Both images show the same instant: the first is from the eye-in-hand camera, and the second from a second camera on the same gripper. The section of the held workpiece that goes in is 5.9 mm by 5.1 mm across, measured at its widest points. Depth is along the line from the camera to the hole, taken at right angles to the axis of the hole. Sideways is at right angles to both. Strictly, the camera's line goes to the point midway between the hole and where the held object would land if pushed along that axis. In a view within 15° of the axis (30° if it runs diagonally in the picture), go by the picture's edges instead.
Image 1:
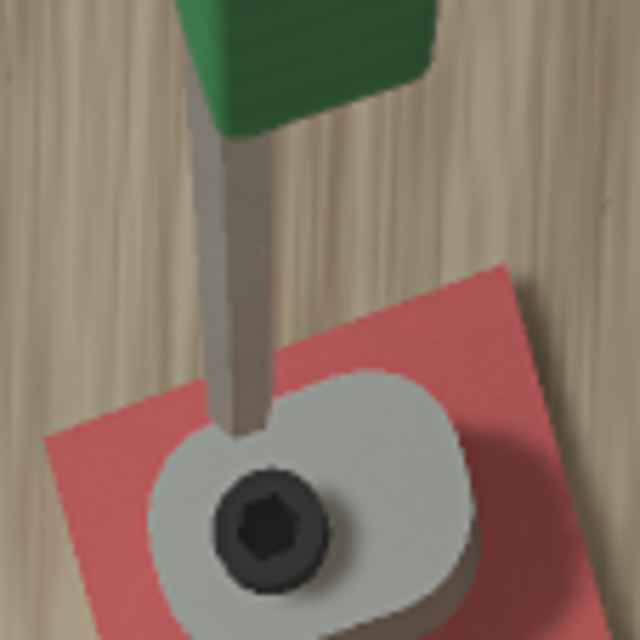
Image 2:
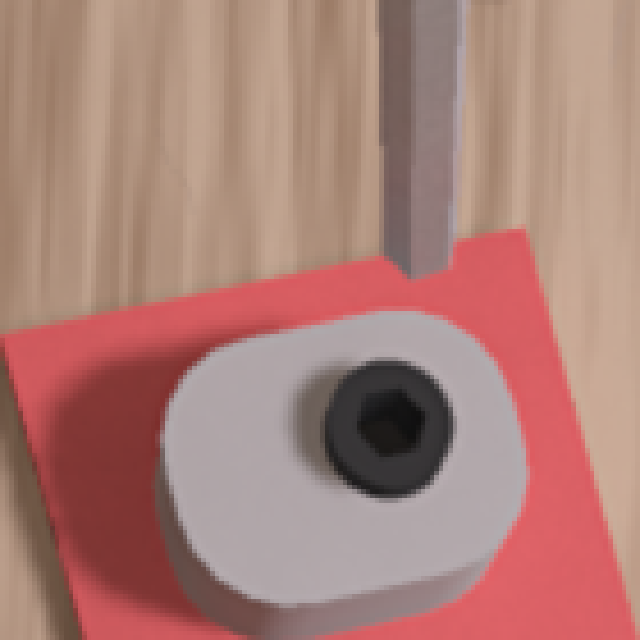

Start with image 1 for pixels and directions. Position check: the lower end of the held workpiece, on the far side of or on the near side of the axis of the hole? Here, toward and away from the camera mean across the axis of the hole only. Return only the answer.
Near side

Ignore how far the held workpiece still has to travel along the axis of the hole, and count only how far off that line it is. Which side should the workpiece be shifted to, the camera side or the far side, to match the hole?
The far side, 2 mm.
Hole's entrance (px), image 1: (268, 527)
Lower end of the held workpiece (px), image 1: (240, 407)
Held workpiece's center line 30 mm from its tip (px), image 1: (234, 223)
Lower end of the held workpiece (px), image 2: (419, 245)
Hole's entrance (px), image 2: (391, 422)
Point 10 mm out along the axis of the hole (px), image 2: (411, 375)
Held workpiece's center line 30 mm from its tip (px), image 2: (422, 34)
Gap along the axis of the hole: 32 mm
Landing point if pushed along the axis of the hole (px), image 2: (355, 414)
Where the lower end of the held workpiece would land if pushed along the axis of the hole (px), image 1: (300, 530)
